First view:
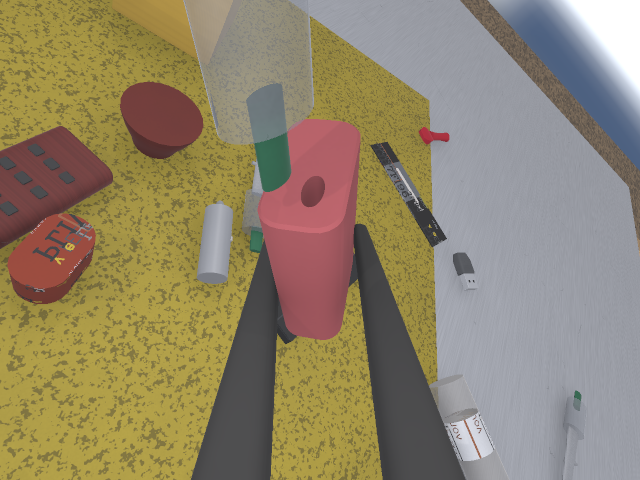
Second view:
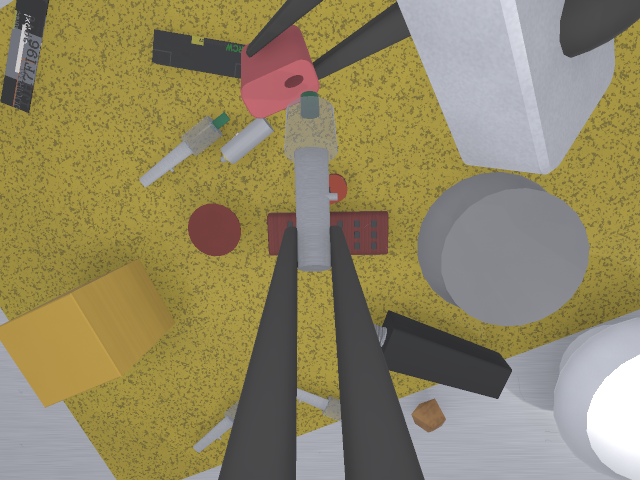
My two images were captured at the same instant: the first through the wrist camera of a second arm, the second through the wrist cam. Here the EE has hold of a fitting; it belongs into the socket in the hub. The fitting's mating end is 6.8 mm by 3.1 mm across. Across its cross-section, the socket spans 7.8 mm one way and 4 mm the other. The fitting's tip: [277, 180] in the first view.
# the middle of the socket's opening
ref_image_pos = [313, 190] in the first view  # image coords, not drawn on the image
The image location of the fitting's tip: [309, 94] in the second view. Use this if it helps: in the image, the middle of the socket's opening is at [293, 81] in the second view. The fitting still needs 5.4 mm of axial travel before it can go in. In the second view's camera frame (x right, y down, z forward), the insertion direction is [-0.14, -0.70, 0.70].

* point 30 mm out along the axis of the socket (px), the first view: [300, 1]
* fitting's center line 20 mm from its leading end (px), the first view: [258, 47]
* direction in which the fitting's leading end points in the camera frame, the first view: [0.04, 0.70, 0.71]
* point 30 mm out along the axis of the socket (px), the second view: [302, 118]
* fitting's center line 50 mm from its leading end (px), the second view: [312, 180]
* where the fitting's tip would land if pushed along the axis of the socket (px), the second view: [307, 88]
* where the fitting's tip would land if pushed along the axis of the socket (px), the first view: [281, 203]
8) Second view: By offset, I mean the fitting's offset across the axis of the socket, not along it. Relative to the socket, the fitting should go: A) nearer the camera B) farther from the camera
A
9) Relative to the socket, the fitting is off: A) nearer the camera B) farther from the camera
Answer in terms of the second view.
B
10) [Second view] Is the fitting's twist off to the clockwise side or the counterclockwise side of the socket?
clockwise
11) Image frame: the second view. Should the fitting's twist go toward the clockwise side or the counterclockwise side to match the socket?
counterclockwise
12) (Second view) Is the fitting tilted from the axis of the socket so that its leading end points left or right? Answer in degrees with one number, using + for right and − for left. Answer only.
+7
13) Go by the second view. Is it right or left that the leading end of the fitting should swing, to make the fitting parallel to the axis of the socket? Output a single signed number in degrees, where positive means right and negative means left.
-7
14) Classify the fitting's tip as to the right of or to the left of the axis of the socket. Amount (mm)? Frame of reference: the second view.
right, 4 mm
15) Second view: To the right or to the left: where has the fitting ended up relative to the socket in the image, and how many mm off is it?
To the right, 4 mm
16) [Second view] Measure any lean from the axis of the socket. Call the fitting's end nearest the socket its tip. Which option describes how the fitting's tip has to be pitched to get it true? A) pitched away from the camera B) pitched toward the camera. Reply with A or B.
A
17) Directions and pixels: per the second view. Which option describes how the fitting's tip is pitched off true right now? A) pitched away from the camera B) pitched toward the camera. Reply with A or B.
B
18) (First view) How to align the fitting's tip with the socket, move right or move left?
right
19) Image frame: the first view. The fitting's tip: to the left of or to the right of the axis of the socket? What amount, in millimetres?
left, 6 mm
